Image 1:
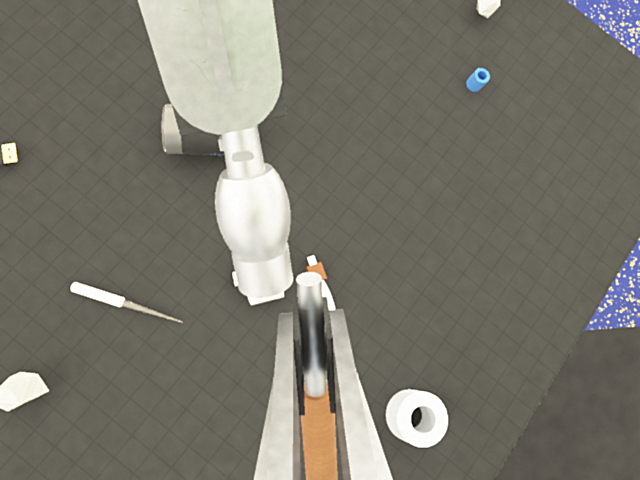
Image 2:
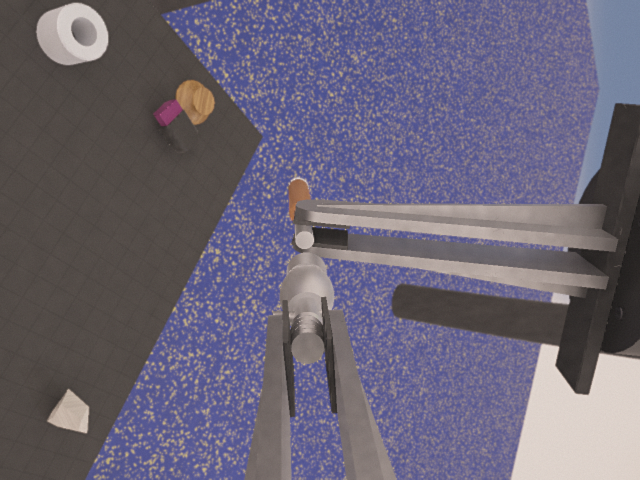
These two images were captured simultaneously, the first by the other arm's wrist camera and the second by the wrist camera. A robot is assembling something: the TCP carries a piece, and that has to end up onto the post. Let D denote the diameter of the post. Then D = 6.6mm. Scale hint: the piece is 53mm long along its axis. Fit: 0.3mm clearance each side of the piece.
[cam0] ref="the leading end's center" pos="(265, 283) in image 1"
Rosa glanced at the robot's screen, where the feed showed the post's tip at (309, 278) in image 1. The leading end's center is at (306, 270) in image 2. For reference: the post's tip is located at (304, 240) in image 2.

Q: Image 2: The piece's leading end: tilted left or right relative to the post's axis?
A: Right

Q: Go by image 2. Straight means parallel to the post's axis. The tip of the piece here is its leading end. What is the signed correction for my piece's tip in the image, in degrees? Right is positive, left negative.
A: -2°

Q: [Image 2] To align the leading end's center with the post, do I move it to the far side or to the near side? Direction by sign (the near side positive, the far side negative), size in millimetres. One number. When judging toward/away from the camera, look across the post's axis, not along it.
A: 11

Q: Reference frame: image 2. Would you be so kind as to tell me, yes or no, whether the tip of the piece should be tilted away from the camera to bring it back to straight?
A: Yes

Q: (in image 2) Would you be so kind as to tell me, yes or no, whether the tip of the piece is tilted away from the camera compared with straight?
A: No
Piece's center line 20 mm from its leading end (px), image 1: (253, 212)
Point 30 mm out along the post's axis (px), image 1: (302, 171)
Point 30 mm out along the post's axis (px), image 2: (308, 269)
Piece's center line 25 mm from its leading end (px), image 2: (306, 301)
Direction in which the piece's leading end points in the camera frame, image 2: [-0.02, -0.34, 0.94]
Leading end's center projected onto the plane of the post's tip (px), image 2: (306, 270)
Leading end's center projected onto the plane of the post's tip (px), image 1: (266, 284)

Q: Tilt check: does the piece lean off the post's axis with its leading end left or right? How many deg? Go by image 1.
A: Right, 3 degrees

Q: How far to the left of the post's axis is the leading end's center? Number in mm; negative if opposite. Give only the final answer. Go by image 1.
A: 11
